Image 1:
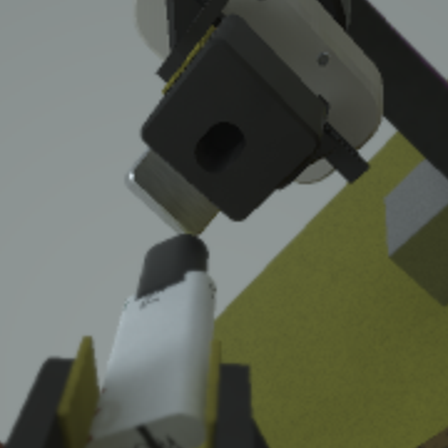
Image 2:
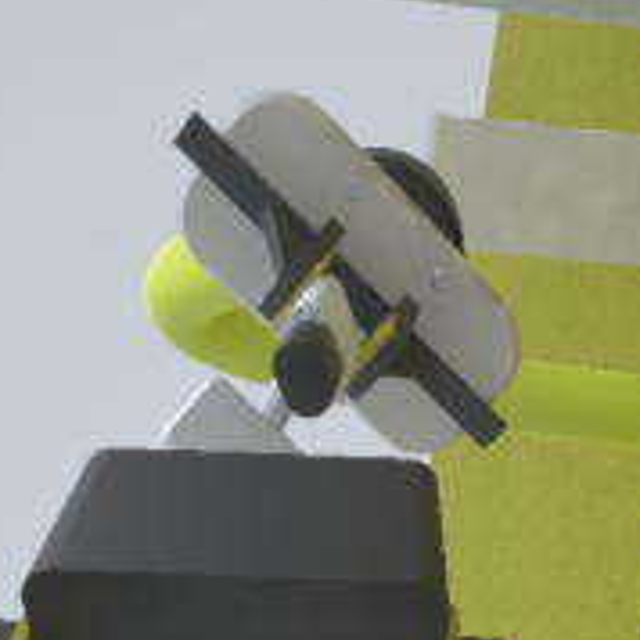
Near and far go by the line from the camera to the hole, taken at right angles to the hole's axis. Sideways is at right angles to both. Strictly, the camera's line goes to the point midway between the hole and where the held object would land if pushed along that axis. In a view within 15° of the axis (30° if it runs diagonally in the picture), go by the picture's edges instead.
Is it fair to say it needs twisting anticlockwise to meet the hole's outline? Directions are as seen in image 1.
Yes
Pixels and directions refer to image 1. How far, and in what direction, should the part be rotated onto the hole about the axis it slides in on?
24 degrees counterclockwise
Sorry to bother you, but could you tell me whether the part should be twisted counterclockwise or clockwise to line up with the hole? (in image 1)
Counterclockwise
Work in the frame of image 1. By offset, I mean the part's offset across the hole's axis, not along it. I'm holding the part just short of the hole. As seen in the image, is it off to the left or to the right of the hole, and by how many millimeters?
To the right, 1 mm
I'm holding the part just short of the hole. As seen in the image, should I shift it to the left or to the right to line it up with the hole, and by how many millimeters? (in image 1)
To the left, 1 mm
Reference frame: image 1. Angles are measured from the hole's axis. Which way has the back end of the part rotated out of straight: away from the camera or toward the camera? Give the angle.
Toward the camera, 7°
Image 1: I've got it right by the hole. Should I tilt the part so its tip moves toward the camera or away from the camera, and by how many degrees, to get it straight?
Tip toward the camera, 7°
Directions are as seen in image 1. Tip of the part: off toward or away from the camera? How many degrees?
Away, 7°
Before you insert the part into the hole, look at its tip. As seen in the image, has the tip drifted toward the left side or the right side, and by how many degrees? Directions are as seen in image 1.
The left side, 7 degrees
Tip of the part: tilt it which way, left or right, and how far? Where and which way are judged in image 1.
7° to the right
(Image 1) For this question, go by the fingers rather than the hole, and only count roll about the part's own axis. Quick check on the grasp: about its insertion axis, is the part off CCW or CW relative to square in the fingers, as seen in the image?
CCW
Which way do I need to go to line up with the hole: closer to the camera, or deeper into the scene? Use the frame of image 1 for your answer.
Deeper into the scene.
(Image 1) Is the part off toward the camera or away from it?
toward
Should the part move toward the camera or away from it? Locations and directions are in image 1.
away
